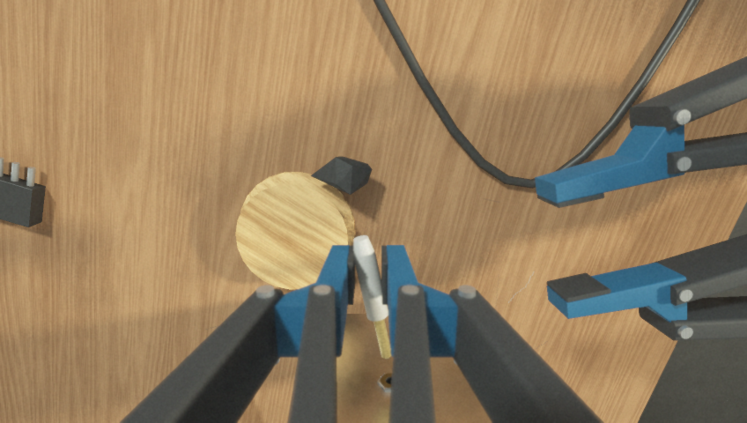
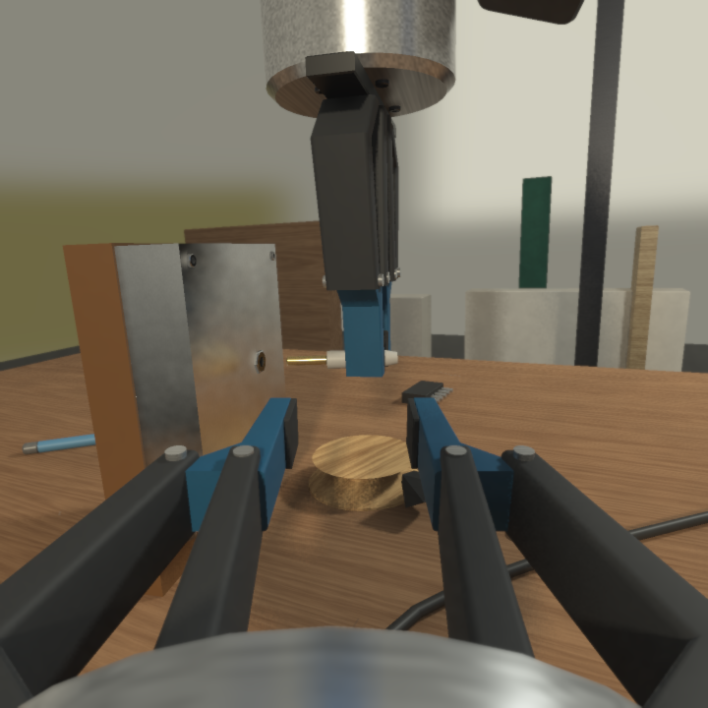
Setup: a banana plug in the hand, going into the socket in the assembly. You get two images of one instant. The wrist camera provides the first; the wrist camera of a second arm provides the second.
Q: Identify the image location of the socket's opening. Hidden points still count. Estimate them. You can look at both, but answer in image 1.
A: (391, 380)
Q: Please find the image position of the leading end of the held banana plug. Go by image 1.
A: (386, 356)
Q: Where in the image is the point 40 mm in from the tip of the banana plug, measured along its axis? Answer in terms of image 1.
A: (365, 260)
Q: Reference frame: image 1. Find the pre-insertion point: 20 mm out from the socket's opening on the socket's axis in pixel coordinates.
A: (392, 335)
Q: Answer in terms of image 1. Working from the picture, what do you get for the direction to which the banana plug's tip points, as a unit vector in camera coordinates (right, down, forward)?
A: [0.20, 0.94, 0.28]
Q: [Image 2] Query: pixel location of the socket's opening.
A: (261, 361)
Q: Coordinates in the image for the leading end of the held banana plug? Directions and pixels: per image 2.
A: (286, 361)
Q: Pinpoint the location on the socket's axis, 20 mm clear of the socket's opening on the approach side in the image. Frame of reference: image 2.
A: (304, 362)
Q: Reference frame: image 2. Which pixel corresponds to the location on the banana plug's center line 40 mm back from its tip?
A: (377, 358)
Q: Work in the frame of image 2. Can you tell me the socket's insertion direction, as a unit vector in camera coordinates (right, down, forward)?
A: [-0.98, -0.01, 0.21]
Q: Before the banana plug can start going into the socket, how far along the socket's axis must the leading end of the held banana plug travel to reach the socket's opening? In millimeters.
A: 11 mm
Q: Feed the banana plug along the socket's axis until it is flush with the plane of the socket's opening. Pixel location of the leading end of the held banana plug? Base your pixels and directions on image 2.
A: (263, 360)
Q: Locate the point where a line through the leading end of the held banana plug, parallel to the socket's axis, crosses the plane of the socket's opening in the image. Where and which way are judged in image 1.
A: (386, 380)
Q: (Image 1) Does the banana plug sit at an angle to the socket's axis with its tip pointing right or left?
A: right
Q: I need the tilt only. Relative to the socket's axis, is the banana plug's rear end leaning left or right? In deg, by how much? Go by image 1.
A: left, 11°
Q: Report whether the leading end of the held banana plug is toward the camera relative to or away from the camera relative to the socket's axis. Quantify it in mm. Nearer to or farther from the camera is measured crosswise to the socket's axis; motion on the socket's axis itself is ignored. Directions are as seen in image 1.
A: 0 mm
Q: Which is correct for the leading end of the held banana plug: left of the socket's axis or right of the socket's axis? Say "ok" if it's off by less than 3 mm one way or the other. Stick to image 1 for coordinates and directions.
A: ok
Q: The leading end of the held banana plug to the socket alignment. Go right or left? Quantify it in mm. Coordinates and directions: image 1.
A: right, 2 mm
